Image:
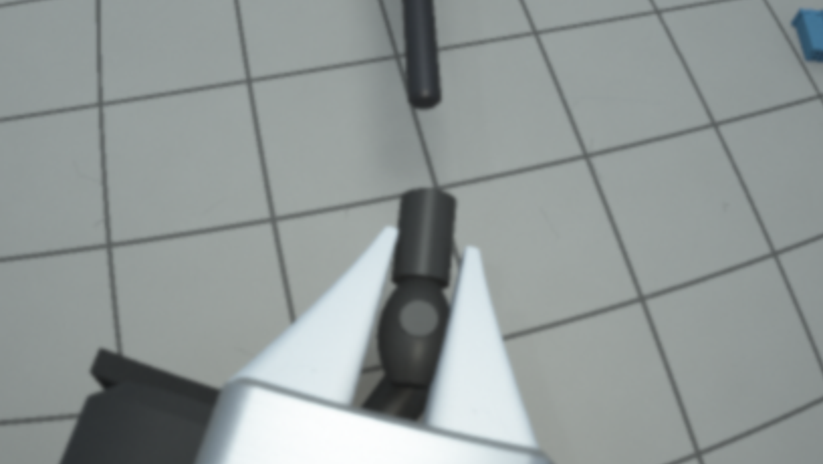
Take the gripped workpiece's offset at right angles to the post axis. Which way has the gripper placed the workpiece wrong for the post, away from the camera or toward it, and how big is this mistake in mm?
Away from the camera, 4 mm.
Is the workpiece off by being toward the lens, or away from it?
Away from the lens, 4 mm.
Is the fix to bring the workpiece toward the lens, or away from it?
Toward the lens, 4 mm.
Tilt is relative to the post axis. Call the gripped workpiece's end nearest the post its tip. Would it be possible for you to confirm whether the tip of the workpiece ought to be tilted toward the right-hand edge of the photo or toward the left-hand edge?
It ought to be tilted toward the left-hand edge.
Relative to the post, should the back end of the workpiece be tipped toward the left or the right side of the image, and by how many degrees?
Toward the right side, 9 degrees
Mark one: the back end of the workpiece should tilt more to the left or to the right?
right
